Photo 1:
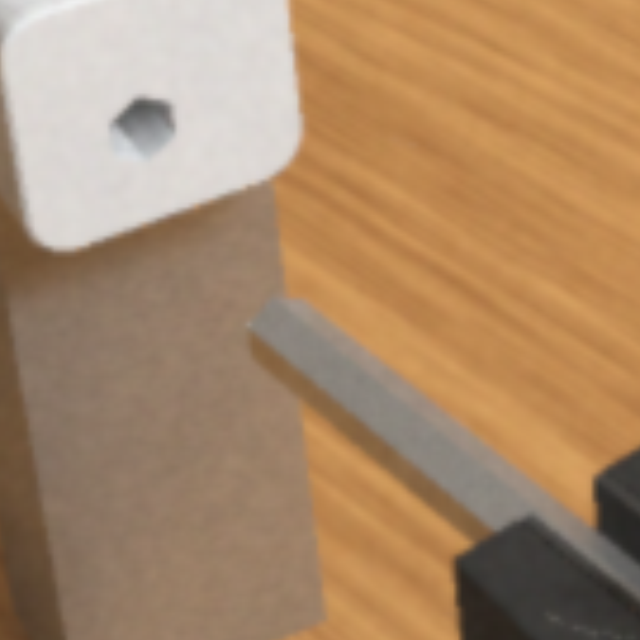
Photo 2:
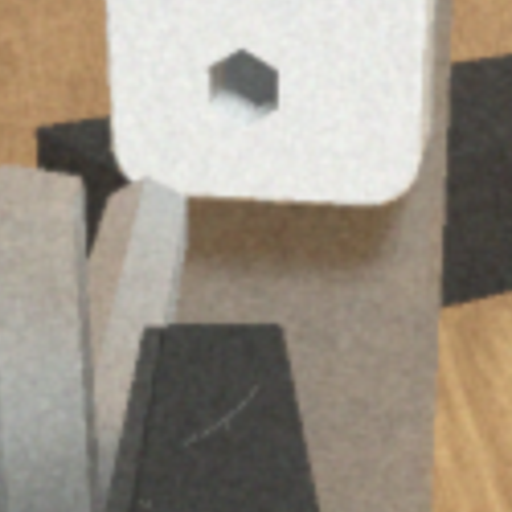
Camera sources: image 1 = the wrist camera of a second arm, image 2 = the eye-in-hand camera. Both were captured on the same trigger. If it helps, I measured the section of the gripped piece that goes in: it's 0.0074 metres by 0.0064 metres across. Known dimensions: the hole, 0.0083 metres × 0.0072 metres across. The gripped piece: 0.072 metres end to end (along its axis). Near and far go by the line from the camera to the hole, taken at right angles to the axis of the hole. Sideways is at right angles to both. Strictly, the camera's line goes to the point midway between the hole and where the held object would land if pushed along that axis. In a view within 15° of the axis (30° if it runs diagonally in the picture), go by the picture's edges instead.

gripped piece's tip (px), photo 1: (274, 325)
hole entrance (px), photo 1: (142, 129)
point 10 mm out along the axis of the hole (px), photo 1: (181, 176)
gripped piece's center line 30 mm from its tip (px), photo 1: (471, 487)
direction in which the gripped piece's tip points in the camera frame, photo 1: [-0.57, -0.30, 0.76]
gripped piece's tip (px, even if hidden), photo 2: (149, 215)
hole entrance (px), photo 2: (242, 88)
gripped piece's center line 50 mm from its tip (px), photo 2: (82, 496)
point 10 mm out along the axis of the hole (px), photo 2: (223, 113)
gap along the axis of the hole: 34.3 mm
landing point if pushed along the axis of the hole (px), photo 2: (229, 111)
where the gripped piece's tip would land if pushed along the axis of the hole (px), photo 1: (133, 153)
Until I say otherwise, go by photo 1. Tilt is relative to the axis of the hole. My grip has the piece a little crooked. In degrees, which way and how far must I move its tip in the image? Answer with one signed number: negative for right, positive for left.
-8.5°
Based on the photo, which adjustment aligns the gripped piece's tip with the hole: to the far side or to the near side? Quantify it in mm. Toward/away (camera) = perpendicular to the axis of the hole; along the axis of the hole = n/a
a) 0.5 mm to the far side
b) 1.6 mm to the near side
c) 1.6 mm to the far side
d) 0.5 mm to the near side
b
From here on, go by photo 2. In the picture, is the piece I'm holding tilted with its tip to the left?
Yes
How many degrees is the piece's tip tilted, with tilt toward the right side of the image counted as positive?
-9.5°
